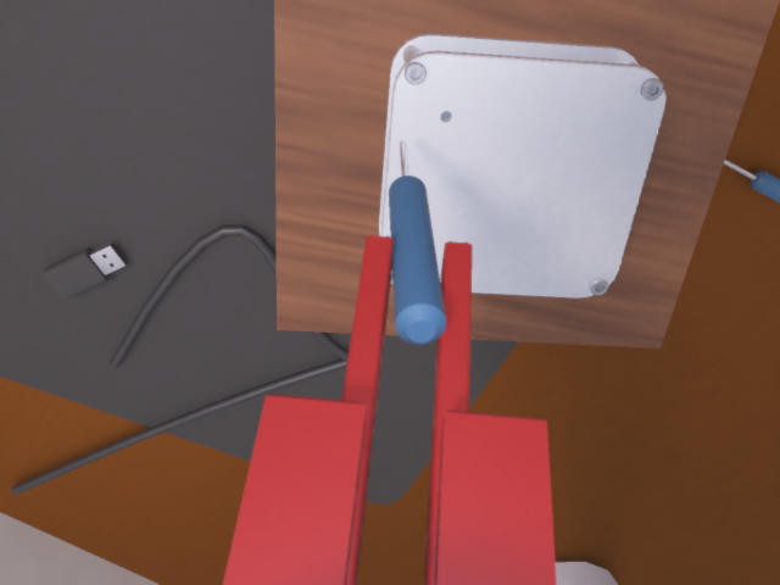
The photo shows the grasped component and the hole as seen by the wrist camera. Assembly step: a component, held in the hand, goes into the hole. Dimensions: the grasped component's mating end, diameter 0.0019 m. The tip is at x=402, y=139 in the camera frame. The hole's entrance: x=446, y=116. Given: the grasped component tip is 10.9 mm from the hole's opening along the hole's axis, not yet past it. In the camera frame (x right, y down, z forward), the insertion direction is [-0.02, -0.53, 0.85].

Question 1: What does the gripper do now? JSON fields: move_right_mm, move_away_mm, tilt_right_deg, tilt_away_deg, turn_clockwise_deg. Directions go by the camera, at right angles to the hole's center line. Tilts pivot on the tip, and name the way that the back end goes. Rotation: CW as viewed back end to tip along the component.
{"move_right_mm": 13.0, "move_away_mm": 0.3, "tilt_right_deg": 1, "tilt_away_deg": -2, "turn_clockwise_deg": 0}
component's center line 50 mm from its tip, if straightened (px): x=412, y=223
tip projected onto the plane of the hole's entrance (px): x=400, y=126
